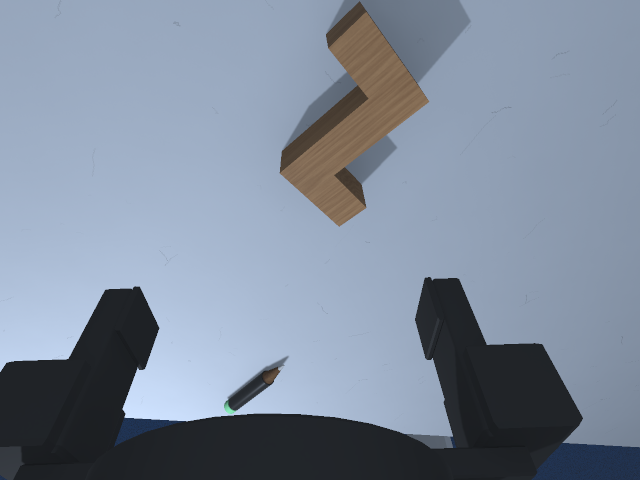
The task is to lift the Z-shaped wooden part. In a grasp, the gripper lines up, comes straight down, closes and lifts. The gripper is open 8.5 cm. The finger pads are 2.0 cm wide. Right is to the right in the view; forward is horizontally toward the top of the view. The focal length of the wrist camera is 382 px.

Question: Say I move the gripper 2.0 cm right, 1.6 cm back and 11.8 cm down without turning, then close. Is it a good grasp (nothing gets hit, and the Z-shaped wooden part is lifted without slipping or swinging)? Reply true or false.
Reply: true

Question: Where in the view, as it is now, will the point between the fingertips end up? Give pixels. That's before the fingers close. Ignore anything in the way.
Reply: [330, 163]

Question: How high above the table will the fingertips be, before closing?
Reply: 0.4 cm
